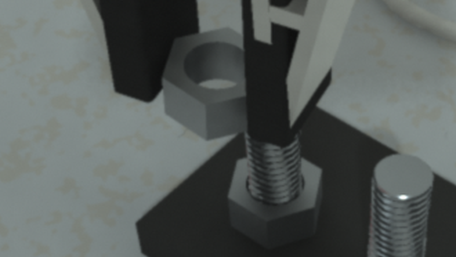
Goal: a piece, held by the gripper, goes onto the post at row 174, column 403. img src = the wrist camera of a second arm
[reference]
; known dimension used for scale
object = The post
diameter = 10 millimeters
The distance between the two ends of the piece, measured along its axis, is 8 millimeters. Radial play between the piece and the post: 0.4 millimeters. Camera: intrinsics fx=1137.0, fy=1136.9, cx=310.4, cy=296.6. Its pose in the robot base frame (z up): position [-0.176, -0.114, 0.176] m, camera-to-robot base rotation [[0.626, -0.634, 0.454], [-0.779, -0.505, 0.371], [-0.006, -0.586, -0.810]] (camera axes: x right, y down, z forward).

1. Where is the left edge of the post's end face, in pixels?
[373, 175]
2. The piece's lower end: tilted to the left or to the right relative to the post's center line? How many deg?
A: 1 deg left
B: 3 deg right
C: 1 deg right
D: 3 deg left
D
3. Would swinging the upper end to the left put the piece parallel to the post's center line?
yes
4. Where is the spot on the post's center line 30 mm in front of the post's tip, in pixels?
[415, 30]
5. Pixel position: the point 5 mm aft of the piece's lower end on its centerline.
[217, 80]
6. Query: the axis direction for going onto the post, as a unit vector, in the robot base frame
[0.00, 0.00, -1.00]
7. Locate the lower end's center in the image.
[218, 102]
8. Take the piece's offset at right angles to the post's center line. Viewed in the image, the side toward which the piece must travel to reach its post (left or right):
Right
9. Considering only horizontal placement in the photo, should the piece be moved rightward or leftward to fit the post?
It should be moved rightward.
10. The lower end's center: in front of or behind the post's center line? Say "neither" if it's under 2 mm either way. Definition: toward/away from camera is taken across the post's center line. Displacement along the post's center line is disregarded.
behind
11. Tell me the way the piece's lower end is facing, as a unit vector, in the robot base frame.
[-0.03, 0.05, -1.00]
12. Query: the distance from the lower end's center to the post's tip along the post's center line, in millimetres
1.3 mm
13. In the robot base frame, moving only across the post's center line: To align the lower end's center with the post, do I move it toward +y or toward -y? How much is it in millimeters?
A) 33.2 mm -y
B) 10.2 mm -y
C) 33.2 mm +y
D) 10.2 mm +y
A
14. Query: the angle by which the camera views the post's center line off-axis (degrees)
42 deg
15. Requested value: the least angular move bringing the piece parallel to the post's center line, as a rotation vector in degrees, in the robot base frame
[-3, -1, 0]
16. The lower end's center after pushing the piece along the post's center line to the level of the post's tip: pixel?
[218, 108]
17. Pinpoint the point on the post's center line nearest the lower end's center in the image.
[403, 169]
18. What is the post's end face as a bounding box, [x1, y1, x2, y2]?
[373, 152, 432, 197]
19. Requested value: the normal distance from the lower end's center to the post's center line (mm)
34.0 mm
